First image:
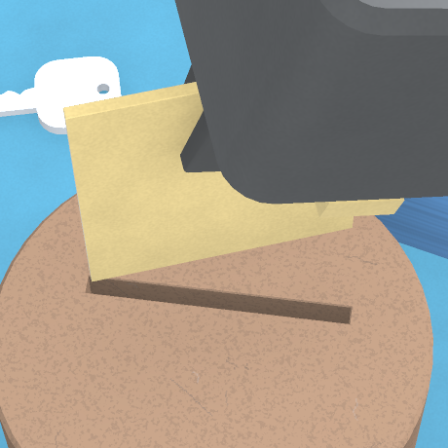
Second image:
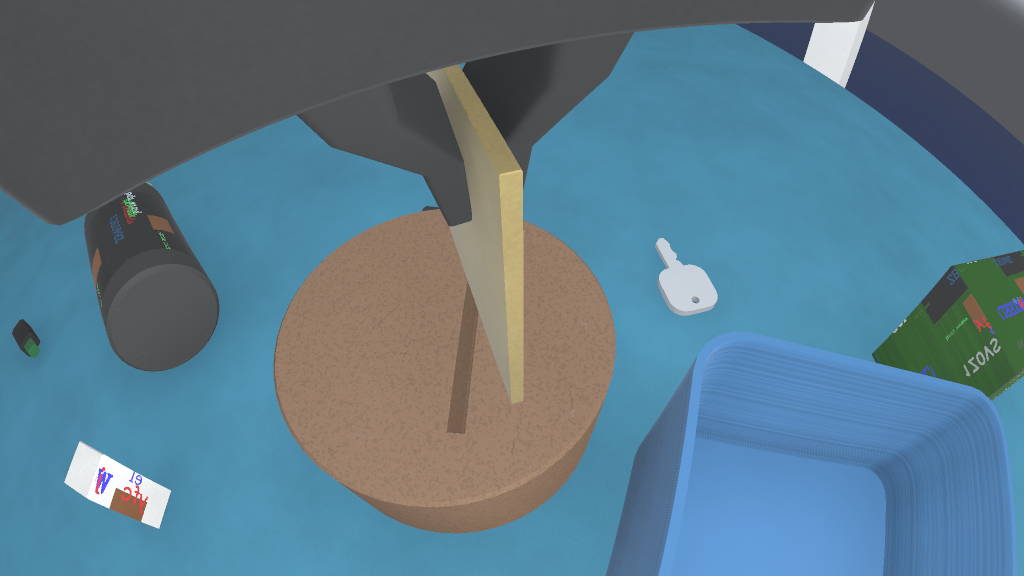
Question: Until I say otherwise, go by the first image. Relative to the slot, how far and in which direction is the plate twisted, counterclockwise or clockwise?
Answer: It's twisted 21° counterclockwise.
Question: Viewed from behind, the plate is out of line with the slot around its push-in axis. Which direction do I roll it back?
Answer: Clockwise
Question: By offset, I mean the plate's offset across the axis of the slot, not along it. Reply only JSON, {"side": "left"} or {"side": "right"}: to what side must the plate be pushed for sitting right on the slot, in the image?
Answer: {"side": "left"}
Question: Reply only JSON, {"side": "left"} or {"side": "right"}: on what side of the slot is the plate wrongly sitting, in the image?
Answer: {"side": "right"}
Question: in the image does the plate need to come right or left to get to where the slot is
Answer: left
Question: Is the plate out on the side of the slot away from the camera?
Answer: Yes
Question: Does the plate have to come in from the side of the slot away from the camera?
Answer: Yes
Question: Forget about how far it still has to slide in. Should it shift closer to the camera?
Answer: Yes
